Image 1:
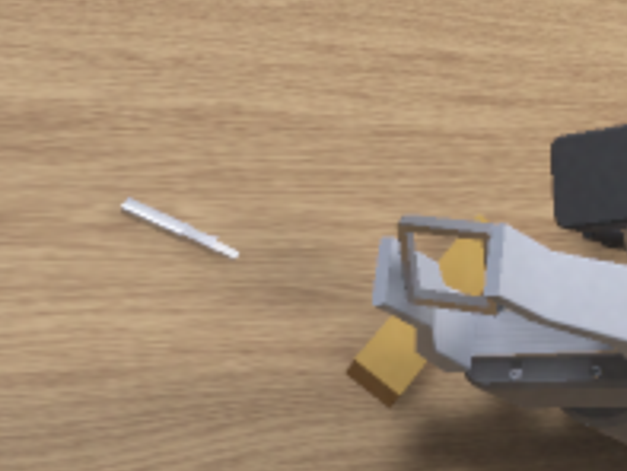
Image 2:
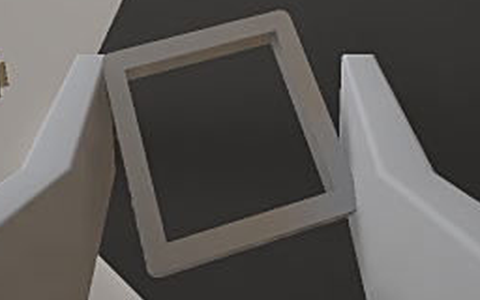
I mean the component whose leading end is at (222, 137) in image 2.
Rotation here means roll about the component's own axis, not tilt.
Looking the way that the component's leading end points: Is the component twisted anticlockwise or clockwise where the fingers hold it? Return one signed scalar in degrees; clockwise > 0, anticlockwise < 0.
-17.3
